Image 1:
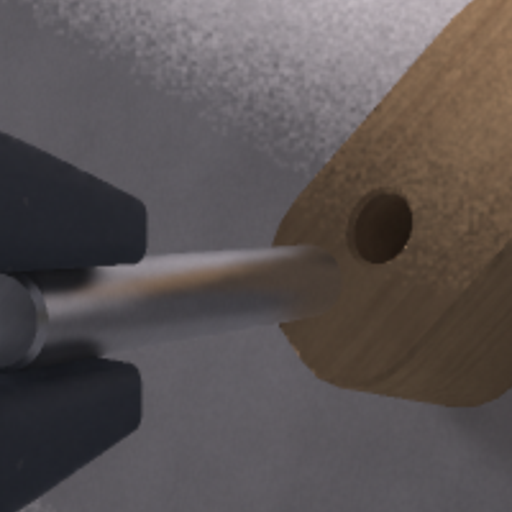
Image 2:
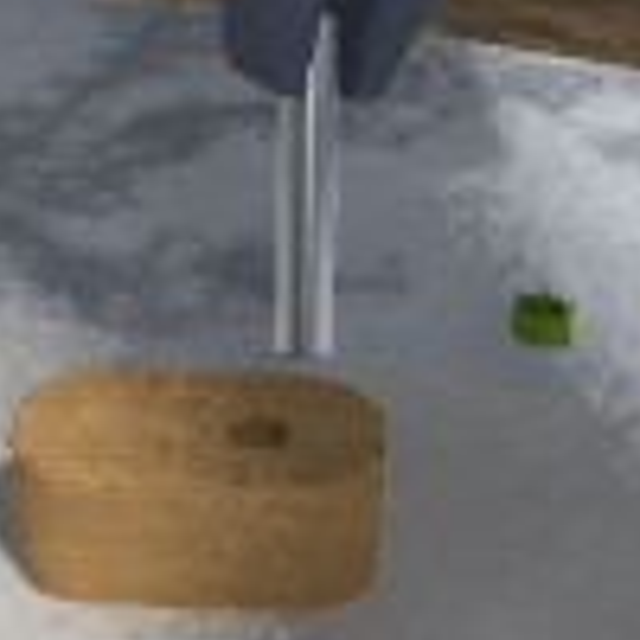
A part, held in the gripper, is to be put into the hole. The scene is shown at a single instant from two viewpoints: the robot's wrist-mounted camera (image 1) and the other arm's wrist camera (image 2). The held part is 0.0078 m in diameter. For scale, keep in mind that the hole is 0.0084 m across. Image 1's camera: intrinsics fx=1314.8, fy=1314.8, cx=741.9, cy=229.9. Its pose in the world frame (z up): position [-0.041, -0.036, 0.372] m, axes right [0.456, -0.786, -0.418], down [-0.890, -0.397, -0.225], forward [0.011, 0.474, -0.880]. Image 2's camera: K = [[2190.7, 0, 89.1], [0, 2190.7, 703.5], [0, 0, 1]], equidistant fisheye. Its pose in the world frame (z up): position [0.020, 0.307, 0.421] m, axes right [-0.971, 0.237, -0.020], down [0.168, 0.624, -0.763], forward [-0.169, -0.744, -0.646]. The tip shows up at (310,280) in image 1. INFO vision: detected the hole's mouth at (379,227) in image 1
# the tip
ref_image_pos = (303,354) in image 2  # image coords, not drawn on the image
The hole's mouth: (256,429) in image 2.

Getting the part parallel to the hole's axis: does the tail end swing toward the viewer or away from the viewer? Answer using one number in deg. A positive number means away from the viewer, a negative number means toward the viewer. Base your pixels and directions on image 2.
-21

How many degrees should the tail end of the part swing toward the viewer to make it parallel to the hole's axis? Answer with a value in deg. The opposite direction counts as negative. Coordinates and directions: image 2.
+21
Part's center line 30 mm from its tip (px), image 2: (307,134)

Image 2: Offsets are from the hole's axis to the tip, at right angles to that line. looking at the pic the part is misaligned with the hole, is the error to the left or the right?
to the right

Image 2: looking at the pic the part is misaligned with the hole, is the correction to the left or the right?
to the left
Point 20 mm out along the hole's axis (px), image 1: (248,182)
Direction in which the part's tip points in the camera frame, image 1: [0.16, -0.02, 0.99]
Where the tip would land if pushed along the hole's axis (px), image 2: (301,410)
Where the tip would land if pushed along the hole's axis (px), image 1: (367,296)
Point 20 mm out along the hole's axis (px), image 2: (260,302)

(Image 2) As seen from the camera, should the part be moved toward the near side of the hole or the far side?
near

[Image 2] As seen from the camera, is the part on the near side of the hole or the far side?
far
